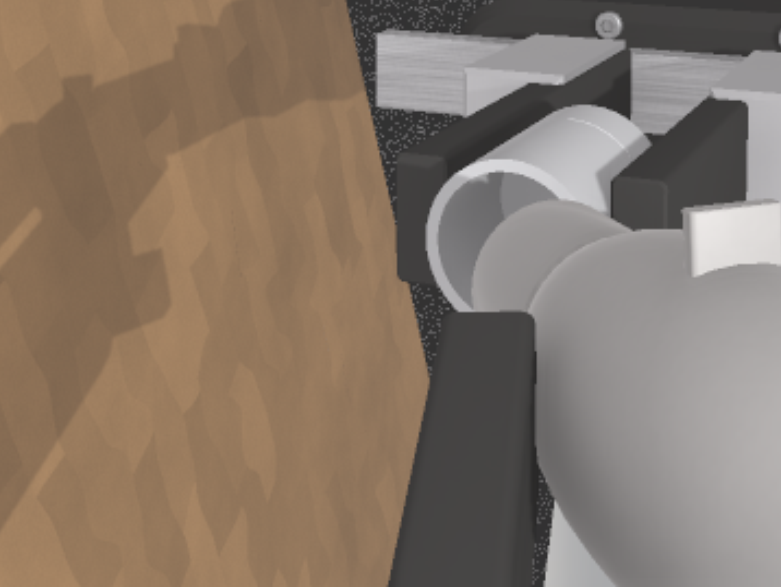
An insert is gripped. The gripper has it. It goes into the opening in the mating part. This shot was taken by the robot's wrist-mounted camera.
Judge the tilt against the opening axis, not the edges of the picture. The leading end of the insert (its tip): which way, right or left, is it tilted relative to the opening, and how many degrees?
Left, 37°
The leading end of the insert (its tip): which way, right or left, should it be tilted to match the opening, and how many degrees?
Right, 37°
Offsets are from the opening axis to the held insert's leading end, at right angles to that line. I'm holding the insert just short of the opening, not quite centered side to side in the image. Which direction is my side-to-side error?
Rightward.
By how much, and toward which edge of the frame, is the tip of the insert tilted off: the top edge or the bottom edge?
7° toward the bottom edge
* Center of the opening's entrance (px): (508, 248)
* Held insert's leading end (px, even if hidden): (551, 281)
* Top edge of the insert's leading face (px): (547, 202)
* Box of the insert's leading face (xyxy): [474, 202, 624, 360]
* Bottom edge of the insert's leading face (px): (554, 359)
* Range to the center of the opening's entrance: 15.4 cm
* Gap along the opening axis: 7.4 mm
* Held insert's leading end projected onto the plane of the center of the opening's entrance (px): (575, 257)
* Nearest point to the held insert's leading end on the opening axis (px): (481, 271)
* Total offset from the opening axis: 8.3 mm
